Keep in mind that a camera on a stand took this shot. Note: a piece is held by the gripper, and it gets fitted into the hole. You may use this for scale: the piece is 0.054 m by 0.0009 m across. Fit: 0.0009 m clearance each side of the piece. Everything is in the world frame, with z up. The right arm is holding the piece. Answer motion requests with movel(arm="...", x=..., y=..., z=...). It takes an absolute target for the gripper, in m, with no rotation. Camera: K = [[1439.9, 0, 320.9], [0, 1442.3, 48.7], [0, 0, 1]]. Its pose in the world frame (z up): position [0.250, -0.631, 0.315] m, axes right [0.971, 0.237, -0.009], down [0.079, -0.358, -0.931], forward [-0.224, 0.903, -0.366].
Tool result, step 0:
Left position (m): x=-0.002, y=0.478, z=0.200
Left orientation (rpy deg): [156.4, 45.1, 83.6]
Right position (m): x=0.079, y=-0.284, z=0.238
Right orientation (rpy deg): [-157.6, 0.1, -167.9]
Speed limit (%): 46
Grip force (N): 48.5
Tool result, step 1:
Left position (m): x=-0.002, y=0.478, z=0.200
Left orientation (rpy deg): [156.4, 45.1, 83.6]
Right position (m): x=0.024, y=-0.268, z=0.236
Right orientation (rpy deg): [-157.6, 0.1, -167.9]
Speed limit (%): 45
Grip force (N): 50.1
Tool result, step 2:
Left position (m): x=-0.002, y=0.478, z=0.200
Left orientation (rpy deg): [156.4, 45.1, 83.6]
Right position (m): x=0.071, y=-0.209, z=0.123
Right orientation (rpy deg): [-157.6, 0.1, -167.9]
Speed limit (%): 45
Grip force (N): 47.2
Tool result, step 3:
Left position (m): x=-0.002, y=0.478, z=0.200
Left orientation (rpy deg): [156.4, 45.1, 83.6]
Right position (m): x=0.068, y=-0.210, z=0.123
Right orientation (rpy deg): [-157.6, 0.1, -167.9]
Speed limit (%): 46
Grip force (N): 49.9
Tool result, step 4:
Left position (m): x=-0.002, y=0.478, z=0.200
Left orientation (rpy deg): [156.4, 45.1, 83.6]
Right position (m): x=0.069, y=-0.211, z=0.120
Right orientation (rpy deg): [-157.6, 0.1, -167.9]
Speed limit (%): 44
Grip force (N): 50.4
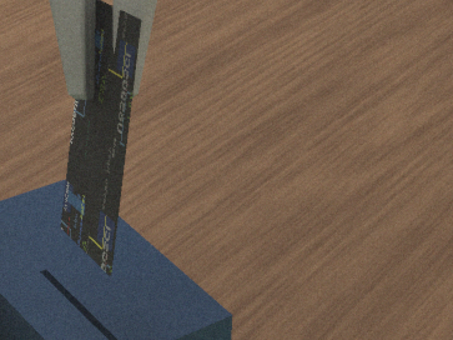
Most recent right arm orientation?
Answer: [-157.6, 0.1, -167.9]
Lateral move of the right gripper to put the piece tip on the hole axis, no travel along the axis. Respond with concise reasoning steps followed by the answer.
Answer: Now at x=0.069, y=-0.211, z=0.120
Move by x=-0.003, y=0.005, z=0.001
x: 0.069 - 0.003 = 0.066
y: -0.211 + 0.005 = -0.206
z: 0.120 + 0.001 = 0.121
Answer: movel(arm="right", x=0.066, y=-0.206, z=0.121)
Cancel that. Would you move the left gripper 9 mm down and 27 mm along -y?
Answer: movel(arm="left", x=-0.002, y=0.451, z=0.191)
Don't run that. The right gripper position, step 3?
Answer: x=0.068, y=-0.210, z=0.123
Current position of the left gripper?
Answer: x=-0.002, y=0.478, z=0.200
